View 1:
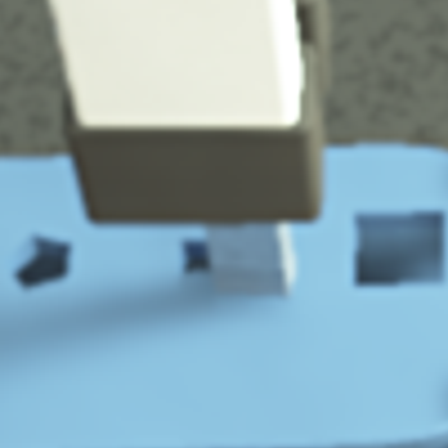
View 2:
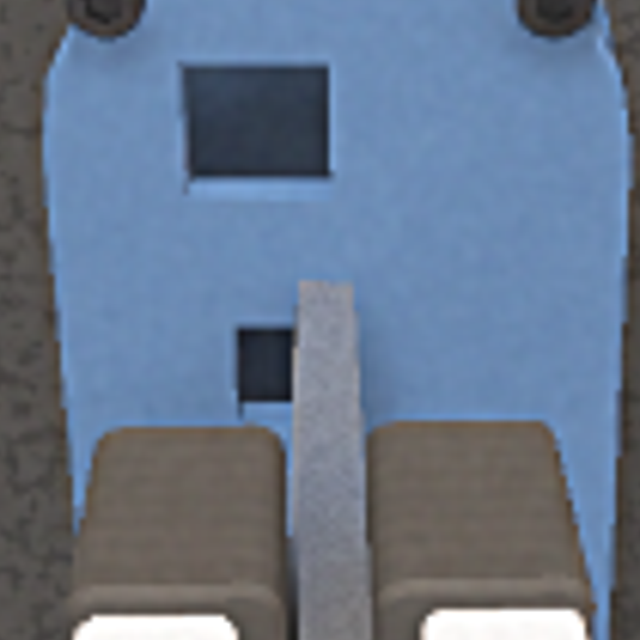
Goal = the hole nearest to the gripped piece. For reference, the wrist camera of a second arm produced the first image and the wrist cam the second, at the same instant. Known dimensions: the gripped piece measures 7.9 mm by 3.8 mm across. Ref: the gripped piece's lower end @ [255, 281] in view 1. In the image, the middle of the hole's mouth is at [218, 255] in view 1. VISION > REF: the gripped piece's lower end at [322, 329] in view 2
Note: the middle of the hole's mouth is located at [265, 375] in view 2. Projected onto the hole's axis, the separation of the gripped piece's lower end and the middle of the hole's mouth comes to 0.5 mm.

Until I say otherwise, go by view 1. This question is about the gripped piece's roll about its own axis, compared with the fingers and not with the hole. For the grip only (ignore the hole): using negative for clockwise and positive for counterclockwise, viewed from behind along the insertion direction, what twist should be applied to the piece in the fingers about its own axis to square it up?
5°
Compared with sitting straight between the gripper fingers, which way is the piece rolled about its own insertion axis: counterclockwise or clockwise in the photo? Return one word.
clockwise
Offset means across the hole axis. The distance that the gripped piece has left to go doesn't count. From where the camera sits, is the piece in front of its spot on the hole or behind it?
in front
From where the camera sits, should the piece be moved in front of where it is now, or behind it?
behind
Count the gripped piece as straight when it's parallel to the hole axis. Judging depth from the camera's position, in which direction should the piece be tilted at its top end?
Away from the camera's position
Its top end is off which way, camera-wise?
Toward the camera.
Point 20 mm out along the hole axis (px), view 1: [190, 133]
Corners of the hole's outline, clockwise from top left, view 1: [181, 240], [259, 237], [257, 269], [178, 272]
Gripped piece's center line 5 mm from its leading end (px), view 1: [251, 255]
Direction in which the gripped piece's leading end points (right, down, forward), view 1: [-0.02, 0.52, 0.85]
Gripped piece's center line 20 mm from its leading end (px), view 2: [326, 484]
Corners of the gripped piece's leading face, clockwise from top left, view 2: [299, 277], [353, 281], [344, 379], [291, 376]
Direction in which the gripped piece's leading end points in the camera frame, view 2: [0.01, -0.35, 0.94]
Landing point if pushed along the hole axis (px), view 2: [322, 325]
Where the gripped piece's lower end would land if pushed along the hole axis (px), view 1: [256, 284]
